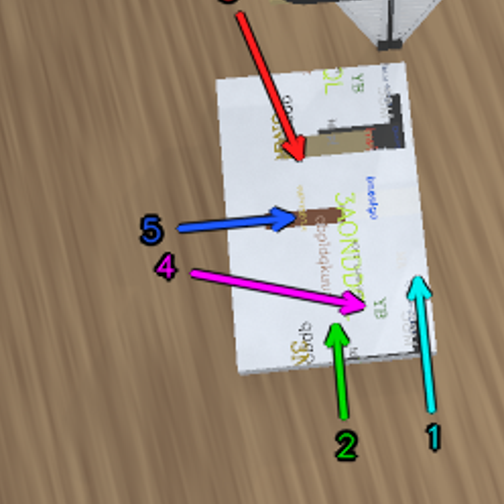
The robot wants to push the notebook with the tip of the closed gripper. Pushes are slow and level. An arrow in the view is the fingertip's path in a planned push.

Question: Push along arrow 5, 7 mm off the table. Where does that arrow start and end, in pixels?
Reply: From (180, 228) to (290, 217)

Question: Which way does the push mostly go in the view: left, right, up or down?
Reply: right

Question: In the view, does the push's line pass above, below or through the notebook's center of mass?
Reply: Through it

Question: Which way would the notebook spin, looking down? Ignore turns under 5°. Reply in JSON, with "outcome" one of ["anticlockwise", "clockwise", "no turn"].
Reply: {"outcome": "no turn"}
